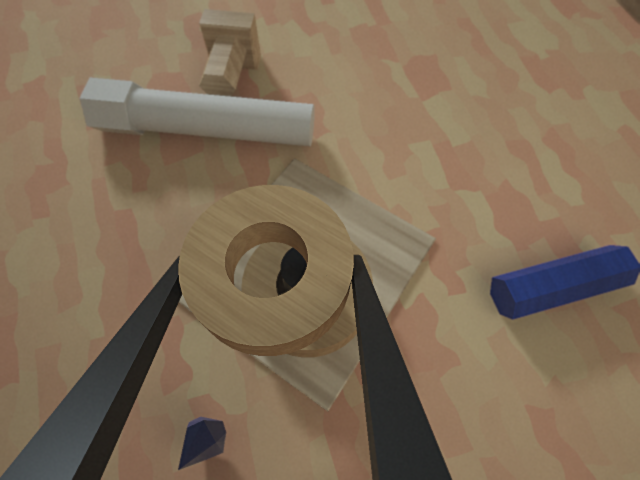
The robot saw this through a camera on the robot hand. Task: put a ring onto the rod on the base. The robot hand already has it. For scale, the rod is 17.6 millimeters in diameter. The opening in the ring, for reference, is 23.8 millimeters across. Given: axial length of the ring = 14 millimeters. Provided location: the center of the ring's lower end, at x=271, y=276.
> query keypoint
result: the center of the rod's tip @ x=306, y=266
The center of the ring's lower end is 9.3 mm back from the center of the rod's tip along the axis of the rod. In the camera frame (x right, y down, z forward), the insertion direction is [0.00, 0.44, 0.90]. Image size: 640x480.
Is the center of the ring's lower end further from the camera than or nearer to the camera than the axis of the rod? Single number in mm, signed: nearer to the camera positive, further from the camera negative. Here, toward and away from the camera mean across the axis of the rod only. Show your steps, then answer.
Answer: Lower end at x=271, y=276, rod at x=306, y=266
Gap along the axis ≈ 9.3 mm
Pushed straight on, it lands at x=274, y=285
Its miss has a component of 13.3 px nearer to the camera
Scale that way ≈ 2.75 px/mm
Offset = 13.3 / 2.75 = 4.8 mm
Answer: 4.8
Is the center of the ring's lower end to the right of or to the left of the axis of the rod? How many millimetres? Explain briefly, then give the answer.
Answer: Lower end at x=271, y=276, rod at x=306, y=266
Gap along the axis ≈ 9.3 mm
Pushed straight on, it lands at x=274, y=285
Its miss has a component of 34.5 px to the left
Scale that way ≈ 2.95 px/mm
Offset = 34.5 / 2.95 = 11.7 mm
Answer: 11.7 mm left
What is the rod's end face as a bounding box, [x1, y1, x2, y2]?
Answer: [280, 243, 331, 290]
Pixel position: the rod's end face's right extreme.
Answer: x=331, y=262
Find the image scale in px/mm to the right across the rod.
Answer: 2.9
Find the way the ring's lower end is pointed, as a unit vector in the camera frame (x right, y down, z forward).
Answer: [0.00, 0.44, 0.90]
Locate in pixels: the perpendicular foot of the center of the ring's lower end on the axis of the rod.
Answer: x=305, y=255
